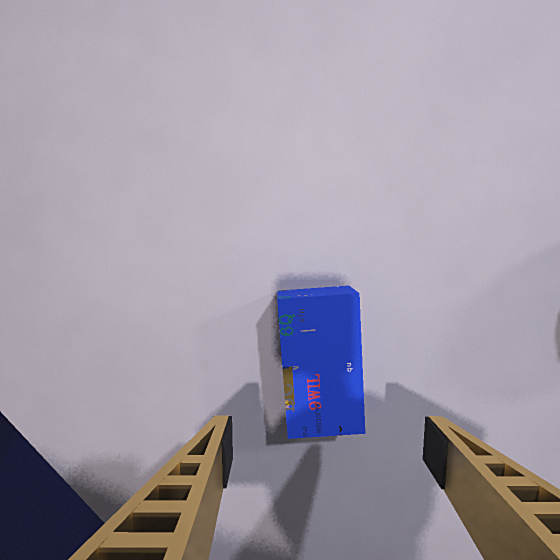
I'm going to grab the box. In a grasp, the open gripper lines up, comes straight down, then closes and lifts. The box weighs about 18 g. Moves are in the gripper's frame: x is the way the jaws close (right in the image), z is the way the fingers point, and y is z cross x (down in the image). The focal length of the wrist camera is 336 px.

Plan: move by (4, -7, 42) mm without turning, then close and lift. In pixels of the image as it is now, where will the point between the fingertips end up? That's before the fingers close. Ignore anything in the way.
(324, 372)

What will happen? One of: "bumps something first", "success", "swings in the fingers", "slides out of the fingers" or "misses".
misses

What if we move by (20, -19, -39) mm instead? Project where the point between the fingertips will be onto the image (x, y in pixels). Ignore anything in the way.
(435, 460)

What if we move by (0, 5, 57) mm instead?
(313, 381)

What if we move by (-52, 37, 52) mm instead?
(214, 442)

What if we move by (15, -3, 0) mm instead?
(370, 430)
